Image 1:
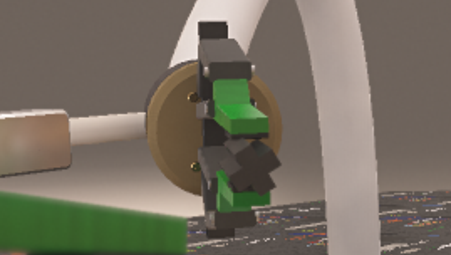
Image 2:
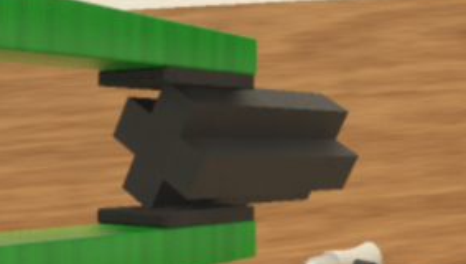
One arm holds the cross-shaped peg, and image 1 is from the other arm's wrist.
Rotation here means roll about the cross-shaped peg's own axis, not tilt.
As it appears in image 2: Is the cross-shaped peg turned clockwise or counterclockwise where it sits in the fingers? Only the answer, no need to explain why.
clockwise
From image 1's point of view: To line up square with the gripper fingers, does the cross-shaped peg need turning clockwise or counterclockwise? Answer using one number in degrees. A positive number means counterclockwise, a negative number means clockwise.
-30
